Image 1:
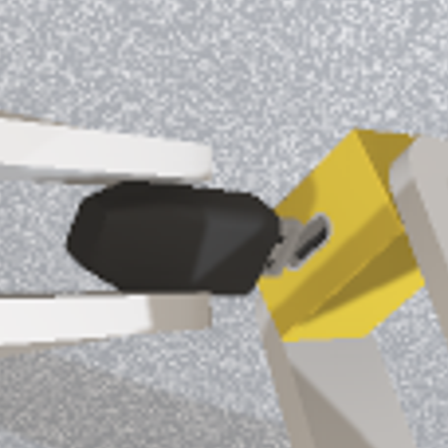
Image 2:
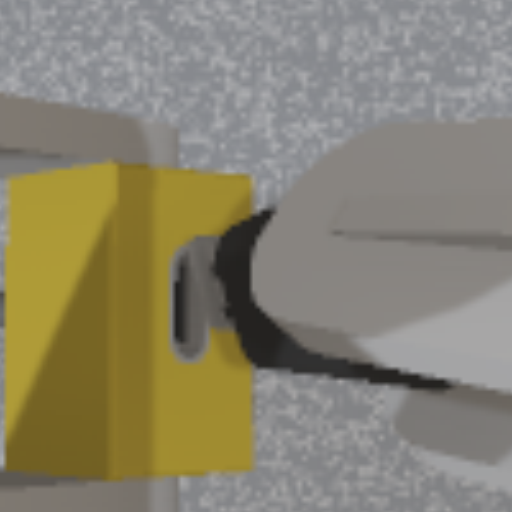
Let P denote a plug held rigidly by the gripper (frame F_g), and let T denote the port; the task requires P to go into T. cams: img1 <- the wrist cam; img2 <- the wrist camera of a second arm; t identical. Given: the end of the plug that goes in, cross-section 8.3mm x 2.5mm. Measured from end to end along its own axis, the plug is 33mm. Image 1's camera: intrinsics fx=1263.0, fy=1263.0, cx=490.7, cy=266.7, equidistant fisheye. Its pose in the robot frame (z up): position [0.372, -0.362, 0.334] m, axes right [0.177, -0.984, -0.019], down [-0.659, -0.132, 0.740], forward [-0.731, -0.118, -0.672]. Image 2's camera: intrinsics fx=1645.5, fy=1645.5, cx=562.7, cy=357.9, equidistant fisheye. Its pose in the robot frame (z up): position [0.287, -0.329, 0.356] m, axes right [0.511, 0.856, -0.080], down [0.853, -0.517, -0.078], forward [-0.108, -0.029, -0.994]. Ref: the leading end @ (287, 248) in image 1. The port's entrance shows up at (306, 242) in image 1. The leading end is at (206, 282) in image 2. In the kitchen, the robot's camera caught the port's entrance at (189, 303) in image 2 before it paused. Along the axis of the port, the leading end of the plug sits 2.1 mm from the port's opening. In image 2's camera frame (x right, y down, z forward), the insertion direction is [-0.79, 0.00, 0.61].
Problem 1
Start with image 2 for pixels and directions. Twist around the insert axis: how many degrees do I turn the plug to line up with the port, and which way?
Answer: 26°, clockwise
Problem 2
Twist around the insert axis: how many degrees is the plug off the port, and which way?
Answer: 26°, counterclockwise
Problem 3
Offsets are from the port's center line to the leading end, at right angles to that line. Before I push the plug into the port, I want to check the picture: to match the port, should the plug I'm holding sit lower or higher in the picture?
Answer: lower
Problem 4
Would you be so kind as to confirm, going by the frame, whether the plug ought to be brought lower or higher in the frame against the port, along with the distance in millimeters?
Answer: Lower, 2 mm
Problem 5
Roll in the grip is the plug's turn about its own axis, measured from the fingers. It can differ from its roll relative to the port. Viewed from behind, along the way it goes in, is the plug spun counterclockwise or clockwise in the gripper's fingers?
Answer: clockwise
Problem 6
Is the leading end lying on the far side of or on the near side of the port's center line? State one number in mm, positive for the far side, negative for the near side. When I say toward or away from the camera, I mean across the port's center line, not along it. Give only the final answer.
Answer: 0
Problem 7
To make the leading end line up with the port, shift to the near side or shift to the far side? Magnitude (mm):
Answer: 0 mm
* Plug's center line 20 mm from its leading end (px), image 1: (170, 238)
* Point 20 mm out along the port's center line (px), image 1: (184, 240)
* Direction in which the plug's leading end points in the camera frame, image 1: [0.55, 0.05, 0.83]
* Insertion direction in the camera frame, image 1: [0.61, 0.00, 0.79]
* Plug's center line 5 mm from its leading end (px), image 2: (246, 285)
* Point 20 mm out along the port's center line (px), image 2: (357, 297)
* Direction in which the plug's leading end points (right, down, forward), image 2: [-0.79, -0.08, 0.61]
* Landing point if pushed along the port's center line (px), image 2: (190, 283)
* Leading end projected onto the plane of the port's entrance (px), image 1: (298, 248)
